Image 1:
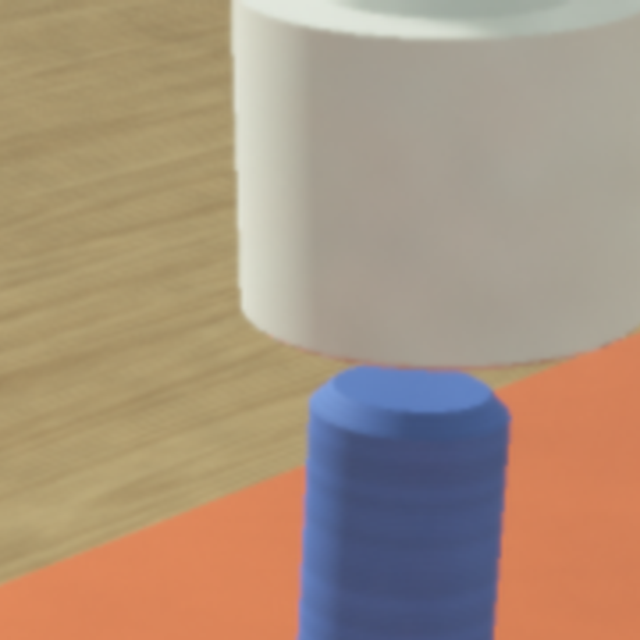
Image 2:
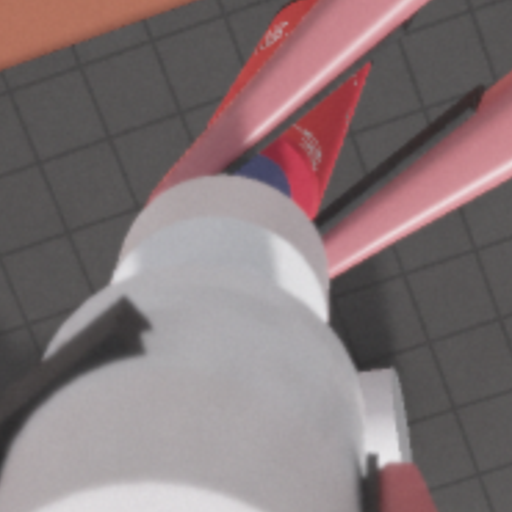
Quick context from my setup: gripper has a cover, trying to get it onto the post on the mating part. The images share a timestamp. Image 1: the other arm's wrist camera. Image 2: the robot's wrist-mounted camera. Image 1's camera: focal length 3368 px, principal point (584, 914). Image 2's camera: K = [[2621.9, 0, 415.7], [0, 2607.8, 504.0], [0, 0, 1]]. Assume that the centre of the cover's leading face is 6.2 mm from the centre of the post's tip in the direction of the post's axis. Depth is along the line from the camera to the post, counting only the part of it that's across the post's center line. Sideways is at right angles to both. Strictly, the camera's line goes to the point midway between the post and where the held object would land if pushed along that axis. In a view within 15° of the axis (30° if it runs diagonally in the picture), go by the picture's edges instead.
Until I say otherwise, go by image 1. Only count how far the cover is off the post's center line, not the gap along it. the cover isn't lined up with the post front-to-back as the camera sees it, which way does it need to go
back, away from the camera

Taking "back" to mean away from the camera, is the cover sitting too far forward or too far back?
too far forward

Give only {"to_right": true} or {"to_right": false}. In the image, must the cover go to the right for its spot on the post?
{"to_right": false}

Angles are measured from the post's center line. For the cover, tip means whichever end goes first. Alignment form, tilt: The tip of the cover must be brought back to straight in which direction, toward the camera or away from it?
The tip must be brought back 2° toward the camera.

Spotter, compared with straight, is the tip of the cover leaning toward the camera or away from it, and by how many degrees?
Away from the camera, 2°
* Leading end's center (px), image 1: (446, 307)
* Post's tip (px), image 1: (411, 387)
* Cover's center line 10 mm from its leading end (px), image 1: (445, 89)
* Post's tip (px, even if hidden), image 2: (185, 321)
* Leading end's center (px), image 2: (224, 276)
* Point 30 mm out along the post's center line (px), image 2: (137, 420)
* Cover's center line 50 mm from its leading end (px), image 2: (189, 471)
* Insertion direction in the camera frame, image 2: [0.05, -0.33, 0.94]
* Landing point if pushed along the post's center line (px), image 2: (232, 259)
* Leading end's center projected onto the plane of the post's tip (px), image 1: (437, 436)

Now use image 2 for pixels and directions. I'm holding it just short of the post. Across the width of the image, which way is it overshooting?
To the right.

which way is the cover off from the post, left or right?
right

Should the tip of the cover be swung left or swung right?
It should be swung right.

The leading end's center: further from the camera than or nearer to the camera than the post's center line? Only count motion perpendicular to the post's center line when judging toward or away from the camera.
Nearer
